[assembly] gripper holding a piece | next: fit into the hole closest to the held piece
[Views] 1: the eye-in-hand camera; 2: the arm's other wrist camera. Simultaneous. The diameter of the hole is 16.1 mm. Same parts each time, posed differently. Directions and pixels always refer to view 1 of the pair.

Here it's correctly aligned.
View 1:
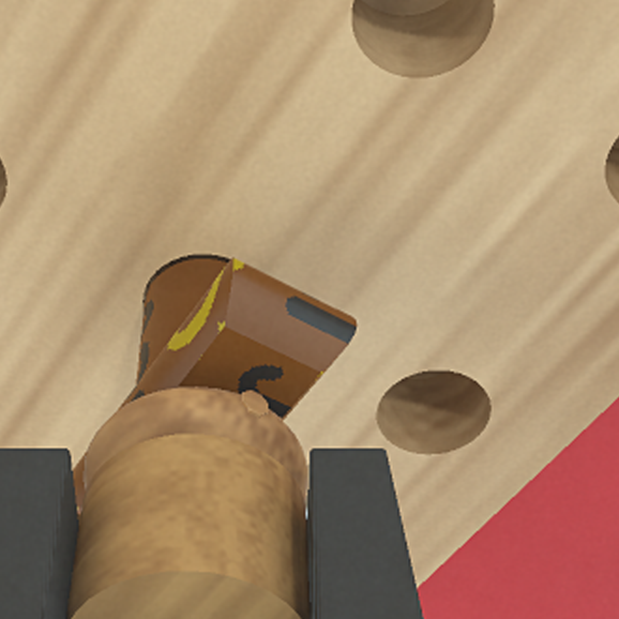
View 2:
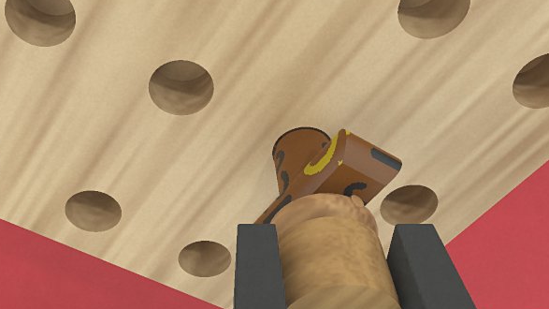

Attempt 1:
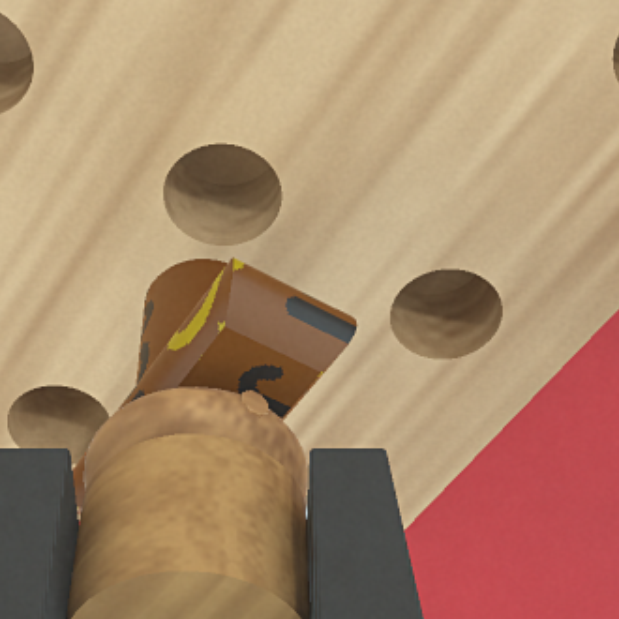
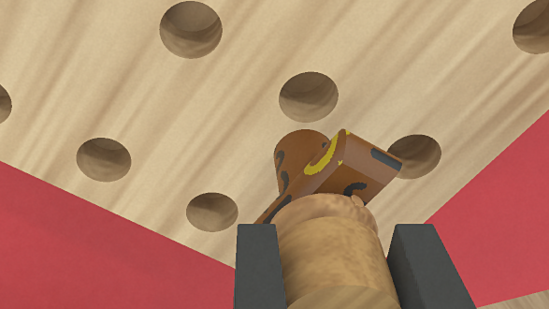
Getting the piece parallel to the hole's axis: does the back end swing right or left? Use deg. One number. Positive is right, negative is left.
-1
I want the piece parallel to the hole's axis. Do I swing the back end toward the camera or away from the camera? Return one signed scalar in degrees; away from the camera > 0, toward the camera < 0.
-2

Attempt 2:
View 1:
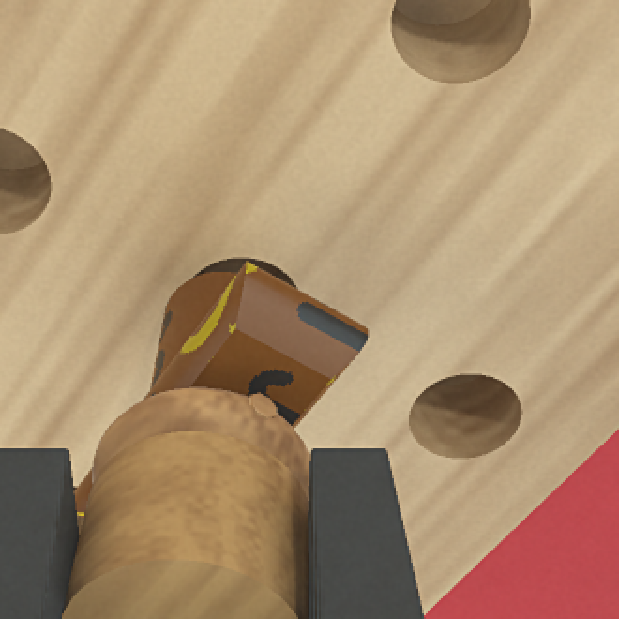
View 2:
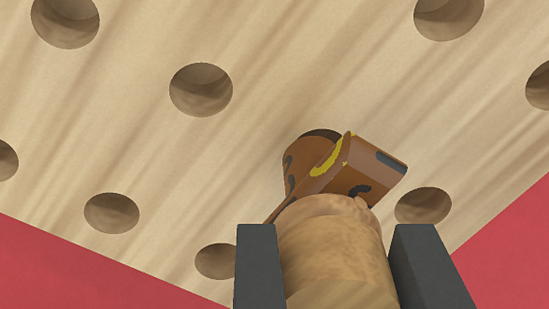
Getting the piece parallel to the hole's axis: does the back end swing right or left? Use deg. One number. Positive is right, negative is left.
3
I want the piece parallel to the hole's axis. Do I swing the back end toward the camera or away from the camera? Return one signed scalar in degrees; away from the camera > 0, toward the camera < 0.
2

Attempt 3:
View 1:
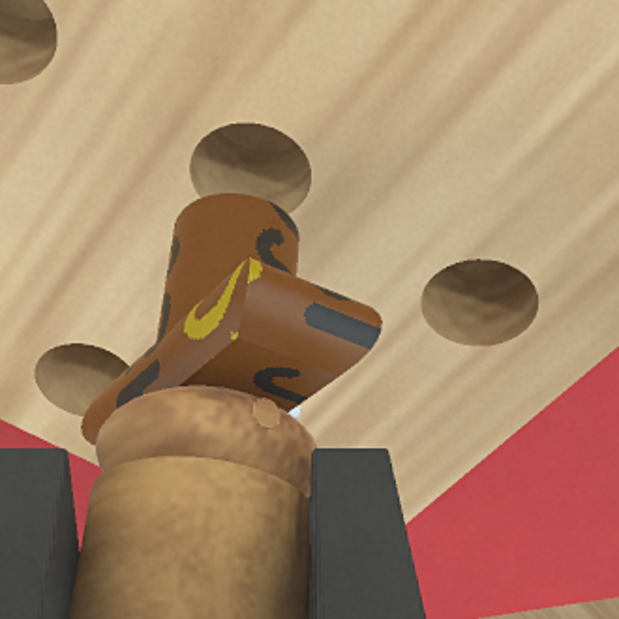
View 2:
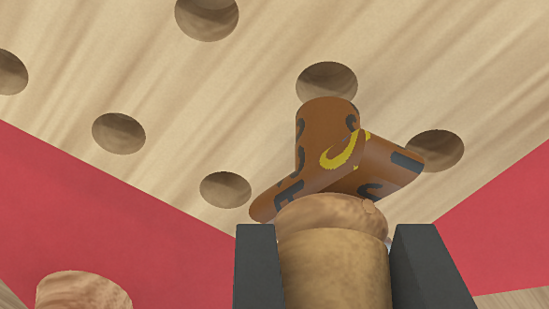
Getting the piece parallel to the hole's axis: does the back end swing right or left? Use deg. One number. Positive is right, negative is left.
-3
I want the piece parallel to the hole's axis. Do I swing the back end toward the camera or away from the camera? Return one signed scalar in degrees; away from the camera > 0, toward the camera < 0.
-15

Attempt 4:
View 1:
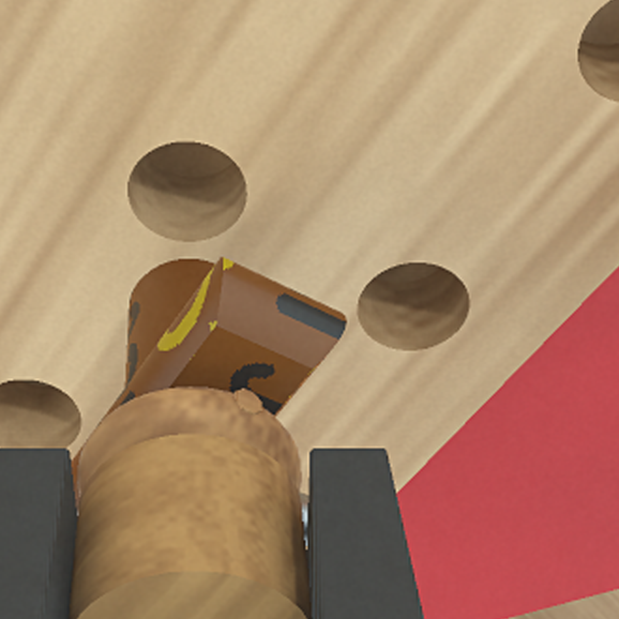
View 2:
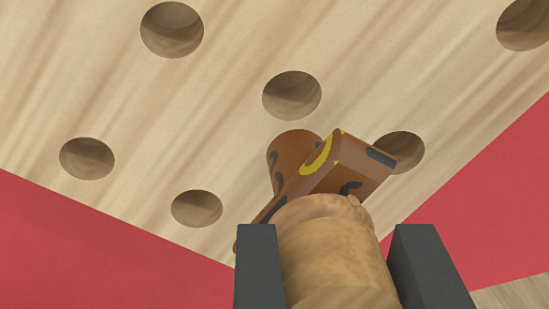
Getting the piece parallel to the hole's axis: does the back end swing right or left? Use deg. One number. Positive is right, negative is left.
-2
